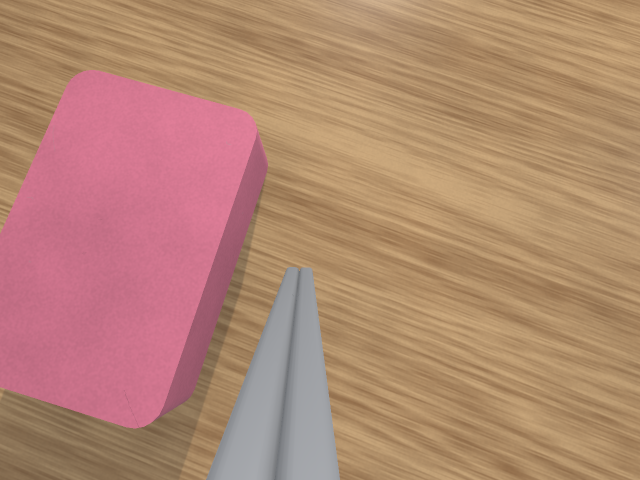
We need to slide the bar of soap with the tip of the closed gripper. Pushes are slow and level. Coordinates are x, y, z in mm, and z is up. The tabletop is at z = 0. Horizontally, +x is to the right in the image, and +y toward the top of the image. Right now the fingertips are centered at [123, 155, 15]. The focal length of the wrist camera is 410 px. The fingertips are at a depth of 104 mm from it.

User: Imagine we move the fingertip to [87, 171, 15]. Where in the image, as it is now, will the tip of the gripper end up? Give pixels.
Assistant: [163, 224]

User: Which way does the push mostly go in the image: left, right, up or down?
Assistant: left

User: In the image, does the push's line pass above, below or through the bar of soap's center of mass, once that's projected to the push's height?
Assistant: Above it

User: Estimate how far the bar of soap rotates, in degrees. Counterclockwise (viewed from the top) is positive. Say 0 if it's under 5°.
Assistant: 13
